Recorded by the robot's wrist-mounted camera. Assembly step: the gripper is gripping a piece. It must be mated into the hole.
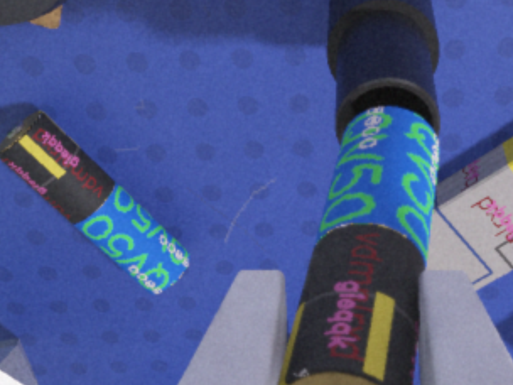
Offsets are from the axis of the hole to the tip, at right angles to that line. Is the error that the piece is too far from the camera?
No
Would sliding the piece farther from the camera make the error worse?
No
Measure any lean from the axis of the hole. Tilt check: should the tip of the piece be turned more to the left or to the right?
left
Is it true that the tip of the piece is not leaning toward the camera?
No
